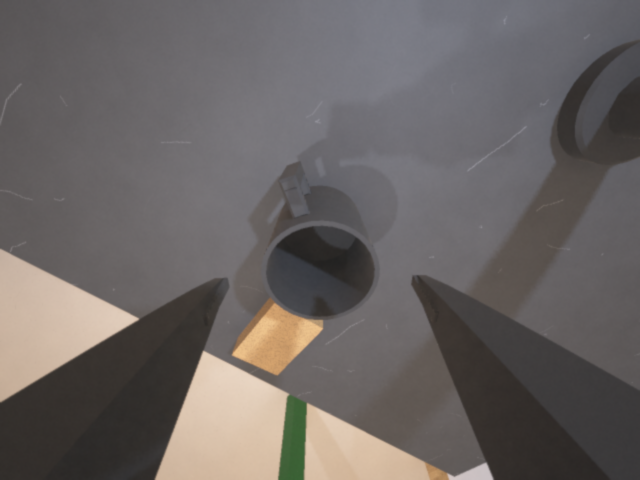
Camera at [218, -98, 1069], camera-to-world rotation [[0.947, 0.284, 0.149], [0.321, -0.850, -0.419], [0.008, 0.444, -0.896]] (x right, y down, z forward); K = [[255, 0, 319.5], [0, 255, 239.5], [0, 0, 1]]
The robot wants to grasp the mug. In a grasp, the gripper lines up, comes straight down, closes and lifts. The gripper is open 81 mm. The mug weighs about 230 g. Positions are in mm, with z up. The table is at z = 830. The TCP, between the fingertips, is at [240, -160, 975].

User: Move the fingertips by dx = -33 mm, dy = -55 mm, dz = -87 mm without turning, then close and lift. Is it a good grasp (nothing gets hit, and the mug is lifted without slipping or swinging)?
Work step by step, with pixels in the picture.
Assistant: Open fingertips: [210, 261] and [309, 259]
Their height above the table: 58 mm
Way in: clear.
The fingers overlap it by 30 mm from their tips.
Width at the pads: 3 mm
Once gripped, the pads press on it head-on.
Weight: about 230 g
Center of mass: [317, 237], 39 mm horizontally from the middle of where it's gripped
The pads can hold that.
Answer: Yes.
